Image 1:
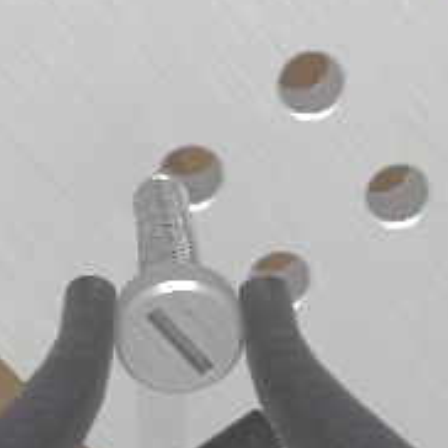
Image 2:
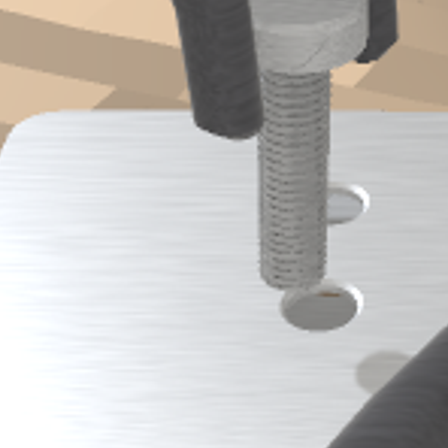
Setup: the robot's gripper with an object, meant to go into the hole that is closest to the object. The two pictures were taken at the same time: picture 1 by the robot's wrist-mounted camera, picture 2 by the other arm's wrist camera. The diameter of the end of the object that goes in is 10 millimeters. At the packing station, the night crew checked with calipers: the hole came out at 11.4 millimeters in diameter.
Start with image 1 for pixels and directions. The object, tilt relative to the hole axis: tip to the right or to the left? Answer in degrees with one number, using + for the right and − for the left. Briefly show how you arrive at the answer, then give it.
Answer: Tip at [161, 199]
30 mm back along its center line: [172, 281]
If it were straight, that would be at [167, 269]
The difference has a component of 3.4 px to the right
At about 6.44 px/mm, that's 3.4 / 6.44 = 0.5 mm
Its back end leans asin(0.5 / 30) = 1° that way, so its tip points to the left
So: -1

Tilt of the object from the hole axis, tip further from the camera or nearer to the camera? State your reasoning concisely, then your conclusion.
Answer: Tip at [161, 199]
30 mm back along its center line: [172, 281]
If it were straight, that would be at [167, 269]
The difference has a component of 12.5 px further from the camera
At about 5.86 px/mm, that's 12.5 / 5.86 = 2.1 mm
Its back end leans asin(2.1 / 30) = 4° that way, so its tip points nearer to the camera
So: nearer
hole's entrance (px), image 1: [191, 177]
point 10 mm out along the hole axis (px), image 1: [194, 197]
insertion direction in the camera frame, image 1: [-0.02, -0.42, 0.91]
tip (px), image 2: [292, 272]
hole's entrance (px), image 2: [321, 304]
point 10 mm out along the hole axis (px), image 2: [318, 254]
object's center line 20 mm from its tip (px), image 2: [293, 165]
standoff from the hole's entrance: 10.3 mm
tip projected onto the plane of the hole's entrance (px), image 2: [297, 324]
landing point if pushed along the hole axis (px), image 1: [159, 179]
